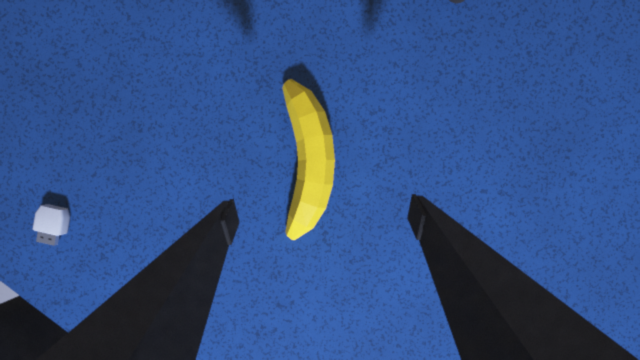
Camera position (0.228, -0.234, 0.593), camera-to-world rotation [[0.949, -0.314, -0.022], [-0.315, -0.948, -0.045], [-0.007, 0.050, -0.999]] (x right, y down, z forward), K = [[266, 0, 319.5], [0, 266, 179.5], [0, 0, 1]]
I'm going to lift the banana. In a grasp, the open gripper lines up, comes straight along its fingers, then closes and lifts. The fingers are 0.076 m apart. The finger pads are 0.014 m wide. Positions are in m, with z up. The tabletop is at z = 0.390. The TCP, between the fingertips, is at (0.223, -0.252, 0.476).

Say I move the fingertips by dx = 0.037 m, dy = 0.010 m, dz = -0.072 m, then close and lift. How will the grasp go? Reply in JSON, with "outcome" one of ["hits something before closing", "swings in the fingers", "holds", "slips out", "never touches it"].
{"outcome": "hits something before closing"}
